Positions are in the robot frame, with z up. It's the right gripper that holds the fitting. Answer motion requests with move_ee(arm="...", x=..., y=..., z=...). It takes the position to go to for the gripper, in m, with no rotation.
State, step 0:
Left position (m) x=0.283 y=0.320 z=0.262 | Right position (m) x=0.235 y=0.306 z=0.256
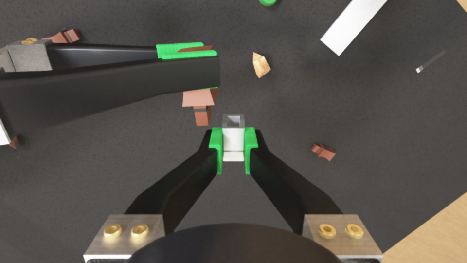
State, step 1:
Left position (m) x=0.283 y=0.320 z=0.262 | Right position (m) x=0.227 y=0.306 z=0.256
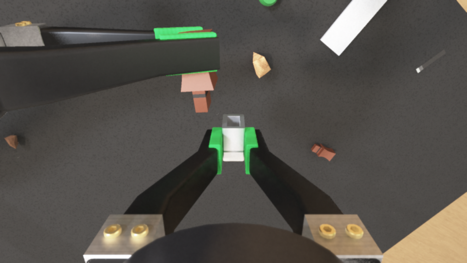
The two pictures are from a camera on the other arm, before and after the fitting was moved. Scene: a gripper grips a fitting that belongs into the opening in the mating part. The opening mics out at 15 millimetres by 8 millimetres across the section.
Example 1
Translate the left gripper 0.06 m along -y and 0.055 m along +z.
move_ee(arm="left", x=0.283, y=0.260, z=0.317)
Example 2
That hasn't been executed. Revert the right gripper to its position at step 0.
move_ee(arm="right", x=0.235, y=0.306, z=0.256)
